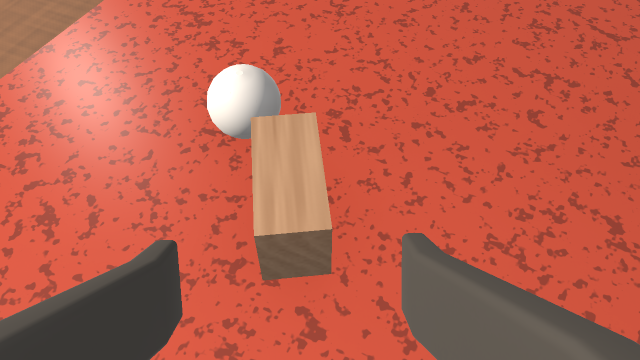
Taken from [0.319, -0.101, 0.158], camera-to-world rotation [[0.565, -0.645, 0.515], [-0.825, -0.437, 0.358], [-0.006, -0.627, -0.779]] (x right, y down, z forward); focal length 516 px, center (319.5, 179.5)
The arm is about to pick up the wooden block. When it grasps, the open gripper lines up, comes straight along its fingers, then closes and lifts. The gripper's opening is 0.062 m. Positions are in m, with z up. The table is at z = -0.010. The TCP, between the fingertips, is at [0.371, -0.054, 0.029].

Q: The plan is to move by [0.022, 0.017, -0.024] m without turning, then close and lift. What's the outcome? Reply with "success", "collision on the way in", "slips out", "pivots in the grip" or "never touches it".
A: success

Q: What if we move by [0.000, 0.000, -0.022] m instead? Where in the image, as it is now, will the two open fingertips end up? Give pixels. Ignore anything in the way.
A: [195, 313] and [393, 307]

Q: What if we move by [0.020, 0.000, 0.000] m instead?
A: [226, 230] and [433, 224]
